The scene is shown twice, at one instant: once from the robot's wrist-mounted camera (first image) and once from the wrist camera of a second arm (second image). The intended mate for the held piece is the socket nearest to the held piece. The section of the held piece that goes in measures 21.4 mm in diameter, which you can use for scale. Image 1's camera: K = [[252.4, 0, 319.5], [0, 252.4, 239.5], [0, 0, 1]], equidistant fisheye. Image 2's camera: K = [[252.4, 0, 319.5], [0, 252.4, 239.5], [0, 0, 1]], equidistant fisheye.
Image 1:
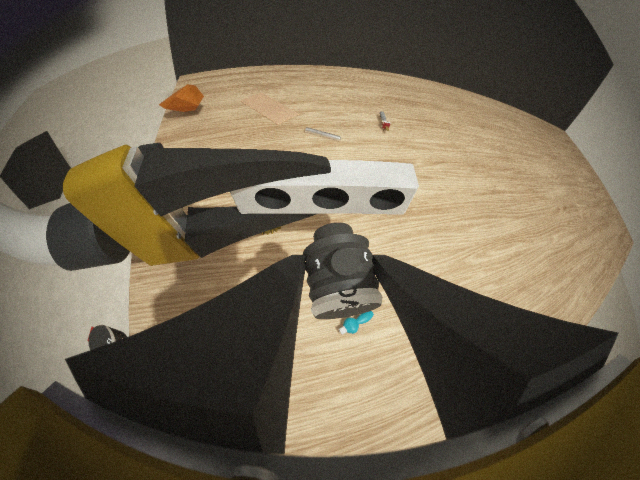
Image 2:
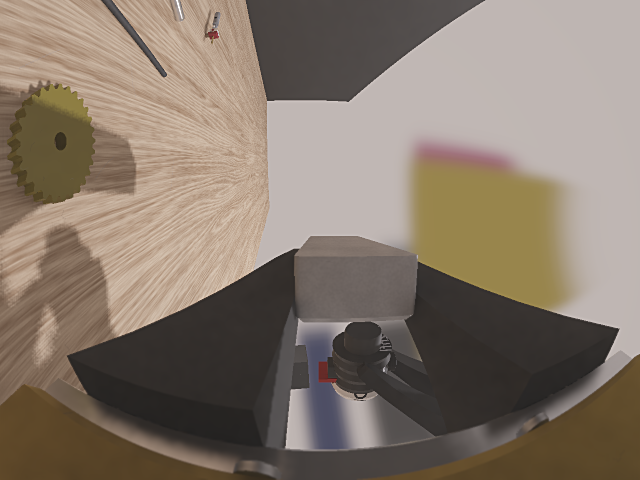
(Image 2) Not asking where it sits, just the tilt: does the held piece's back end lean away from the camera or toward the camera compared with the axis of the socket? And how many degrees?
9 deg away
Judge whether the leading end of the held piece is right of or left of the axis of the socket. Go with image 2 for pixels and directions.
Right
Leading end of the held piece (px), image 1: (332, 232)
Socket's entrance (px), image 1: (330, 198)
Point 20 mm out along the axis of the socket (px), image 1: (331, 226)
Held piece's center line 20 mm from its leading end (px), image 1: (339, 267)
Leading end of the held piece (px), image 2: (363, 329)
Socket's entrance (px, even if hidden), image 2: (343, 277)
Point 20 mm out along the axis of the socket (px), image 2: (342, 312)
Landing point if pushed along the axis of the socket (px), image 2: (365, 276)
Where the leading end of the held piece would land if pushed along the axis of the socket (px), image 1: (331, 187)
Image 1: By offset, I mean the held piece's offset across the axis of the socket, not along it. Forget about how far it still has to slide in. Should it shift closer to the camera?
No
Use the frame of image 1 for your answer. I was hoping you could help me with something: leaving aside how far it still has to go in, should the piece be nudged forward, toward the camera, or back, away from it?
back
